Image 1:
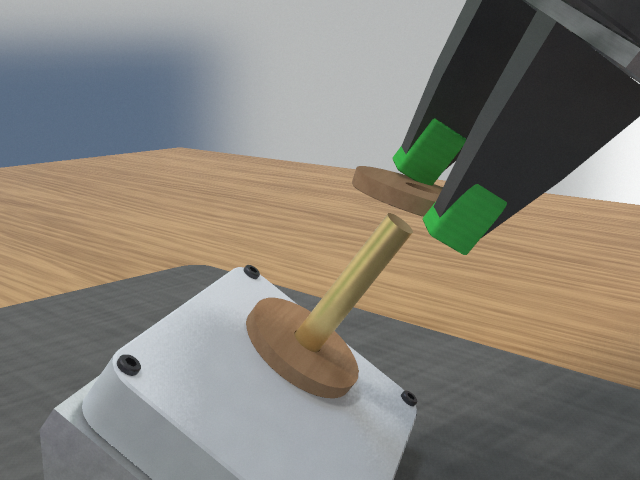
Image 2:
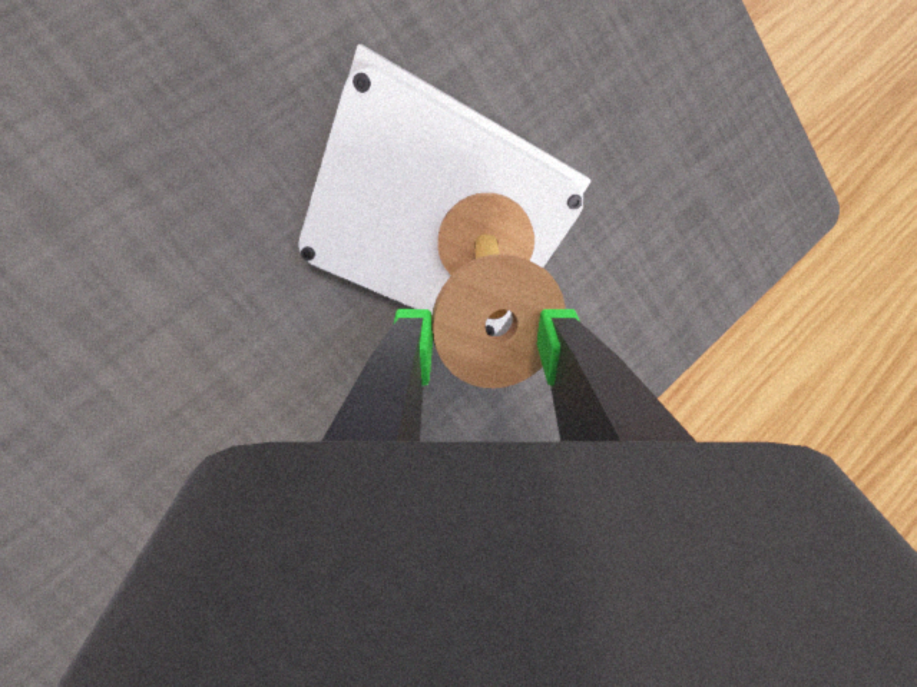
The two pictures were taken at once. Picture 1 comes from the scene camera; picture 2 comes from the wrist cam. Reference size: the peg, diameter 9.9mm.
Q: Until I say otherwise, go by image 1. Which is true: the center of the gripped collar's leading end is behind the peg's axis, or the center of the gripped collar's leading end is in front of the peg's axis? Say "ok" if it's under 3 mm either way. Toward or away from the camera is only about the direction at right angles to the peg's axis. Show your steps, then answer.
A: Image 1: leading end at (416, 203), peg at (400, 223)
Image 2: leading end at (496, 320), peg at (494, 307)
Let g be the gap along the axis, d the offset away from image 1's camera, and s the offset to the right in image 1
s ≈ 0.2 mm
In image 1 it looks 7.7 mm out along the axis: 0.96 g + 0.27 d = 7.7
In image 2 it looks 0.0 mm across the axis (right is positive): 0.81 d - 0.59 s = 0.0
Solving: g = 8.0 mm, d = 0.1 mm
Answer: ok
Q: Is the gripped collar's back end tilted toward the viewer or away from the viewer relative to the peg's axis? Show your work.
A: If it were straight, the gripped collar would be seen about 76° from end-on
It's seen about 82° from end-on
Its back end leans 82 - 76 = 6° away from the viewer, so its leading end points toward the viewer
Answer: away
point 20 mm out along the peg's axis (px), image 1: (439, 173)
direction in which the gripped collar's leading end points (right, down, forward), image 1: [-0.29, 0.93, 0.22]
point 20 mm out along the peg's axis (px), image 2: (499, 342)
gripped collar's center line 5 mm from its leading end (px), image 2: (501, 325)
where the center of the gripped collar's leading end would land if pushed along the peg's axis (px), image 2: (494, 307)
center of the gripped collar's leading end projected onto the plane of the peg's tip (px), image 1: (400, 223)
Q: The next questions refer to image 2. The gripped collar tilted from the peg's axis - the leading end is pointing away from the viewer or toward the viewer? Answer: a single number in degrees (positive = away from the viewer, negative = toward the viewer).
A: 13
